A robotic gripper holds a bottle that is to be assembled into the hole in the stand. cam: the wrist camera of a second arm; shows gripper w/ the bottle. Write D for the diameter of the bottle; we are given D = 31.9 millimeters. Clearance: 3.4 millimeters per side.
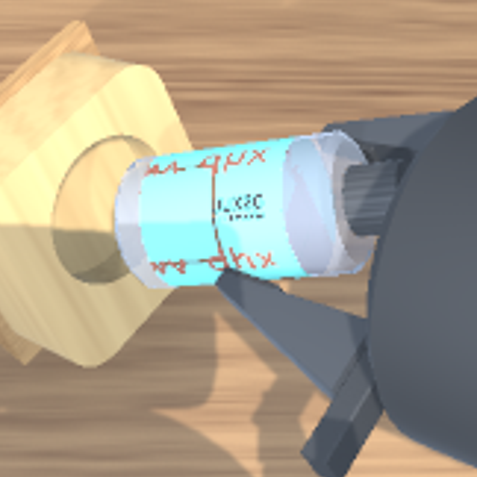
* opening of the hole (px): (112, 210)
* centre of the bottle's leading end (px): (144, 223)
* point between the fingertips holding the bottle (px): (275, 206)
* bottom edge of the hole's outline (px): (86, 283)
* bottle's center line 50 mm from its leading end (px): (335, 203)
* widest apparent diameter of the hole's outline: 154 px
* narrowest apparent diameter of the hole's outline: 109 px
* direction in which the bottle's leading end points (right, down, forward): [-0.87, 0.13, 0.48]
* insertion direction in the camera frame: [-0.70, -0.19, 0.69]
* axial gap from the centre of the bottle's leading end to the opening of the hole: 11 mm
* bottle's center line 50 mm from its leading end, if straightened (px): (303, 278)
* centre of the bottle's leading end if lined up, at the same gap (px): (142, 220)
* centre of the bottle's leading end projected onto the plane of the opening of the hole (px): (114, 212)

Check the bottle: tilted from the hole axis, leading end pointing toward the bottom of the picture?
yes

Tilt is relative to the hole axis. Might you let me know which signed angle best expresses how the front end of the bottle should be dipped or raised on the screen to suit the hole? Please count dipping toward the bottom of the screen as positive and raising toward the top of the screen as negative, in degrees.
-21.4°

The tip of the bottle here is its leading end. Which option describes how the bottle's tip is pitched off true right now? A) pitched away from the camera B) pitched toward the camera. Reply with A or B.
B

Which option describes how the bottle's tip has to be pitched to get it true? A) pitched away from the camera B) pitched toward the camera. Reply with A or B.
A
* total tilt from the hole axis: 23.8°
